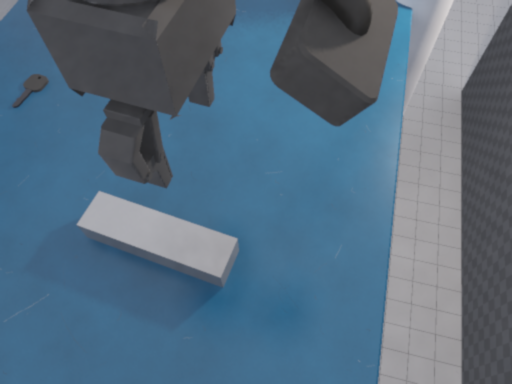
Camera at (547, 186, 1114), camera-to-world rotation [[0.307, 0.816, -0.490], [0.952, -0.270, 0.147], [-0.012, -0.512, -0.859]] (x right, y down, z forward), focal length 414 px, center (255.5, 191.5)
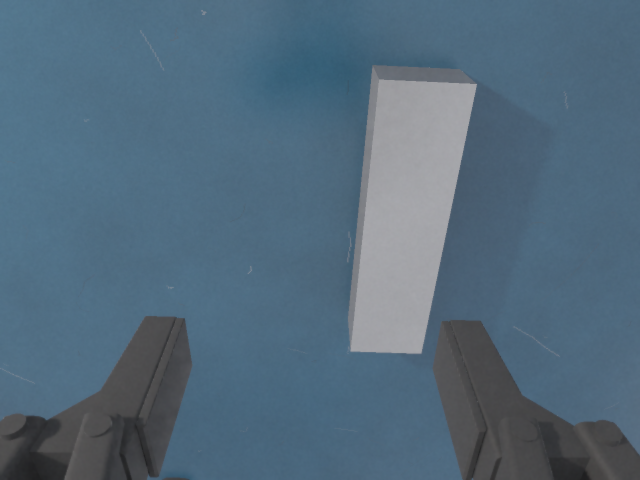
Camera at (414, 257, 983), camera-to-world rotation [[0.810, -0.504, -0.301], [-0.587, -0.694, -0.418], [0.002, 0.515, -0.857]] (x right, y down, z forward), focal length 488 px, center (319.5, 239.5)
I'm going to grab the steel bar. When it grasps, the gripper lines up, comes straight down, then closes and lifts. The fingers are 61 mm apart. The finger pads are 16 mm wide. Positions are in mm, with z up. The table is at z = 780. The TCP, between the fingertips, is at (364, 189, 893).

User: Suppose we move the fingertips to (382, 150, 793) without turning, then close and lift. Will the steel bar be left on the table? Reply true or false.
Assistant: false

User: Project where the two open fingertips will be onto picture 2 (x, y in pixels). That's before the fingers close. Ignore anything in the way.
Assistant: (332, 220) and (469, 222)

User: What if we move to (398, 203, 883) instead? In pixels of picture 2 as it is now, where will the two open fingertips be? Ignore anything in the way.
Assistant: (266, 208) and (528, 212)

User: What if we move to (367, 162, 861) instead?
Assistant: (277, 319) and (465, 322)

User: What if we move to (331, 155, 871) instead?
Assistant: (204, 402) and (386, 404)
